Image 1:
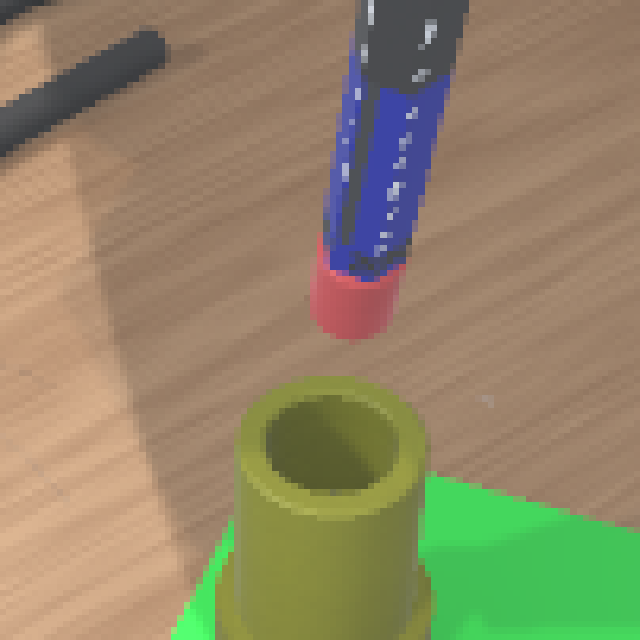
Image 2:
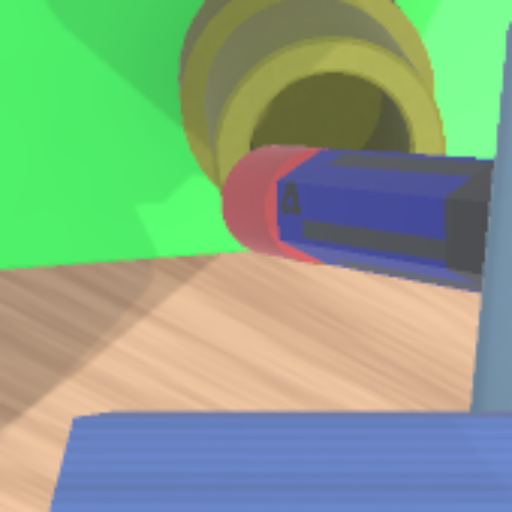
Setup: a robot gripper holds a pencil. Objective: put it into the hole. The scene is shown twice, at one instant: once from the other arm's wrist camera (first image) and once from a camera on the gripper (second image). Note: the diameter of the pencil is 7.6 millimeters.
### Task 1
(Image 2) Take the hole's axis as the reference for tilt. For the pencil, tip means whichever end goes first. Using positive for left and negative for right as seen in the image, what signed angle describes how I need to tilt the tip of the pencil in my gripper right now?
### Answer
-16°

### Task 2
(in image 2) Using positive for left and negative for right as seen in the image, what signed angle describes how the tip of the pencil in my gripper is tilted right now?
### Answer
16°

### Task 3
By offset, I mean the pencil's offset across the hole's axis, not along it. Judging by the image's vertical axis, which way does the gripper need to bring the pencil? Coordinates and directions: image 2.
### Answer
Up

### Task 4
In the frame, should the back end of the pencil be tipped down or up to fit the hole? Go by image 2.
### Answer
down

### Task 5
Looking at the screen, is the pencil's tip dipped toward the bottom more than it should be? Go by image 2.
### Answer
Yes
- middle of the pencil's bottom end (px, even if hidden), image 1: (351, 307)
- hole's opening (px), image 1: (332, 441)
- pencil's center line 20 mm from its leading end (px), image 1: (374, 191)
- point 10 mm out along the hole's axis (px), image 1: (336, 365)
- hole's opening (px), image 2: (331, 152)
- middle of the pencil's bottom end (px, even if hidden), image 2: (269, 199)
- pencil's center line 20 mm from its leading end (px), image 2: (373, 212)
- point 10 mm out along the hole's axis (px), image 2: (342, 179)
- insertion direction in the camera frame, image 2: [-0.24, -0.08, 0.97]
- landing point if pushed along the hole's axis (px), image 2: (260, 164)
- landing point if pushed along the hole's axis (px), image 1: (345, 400)
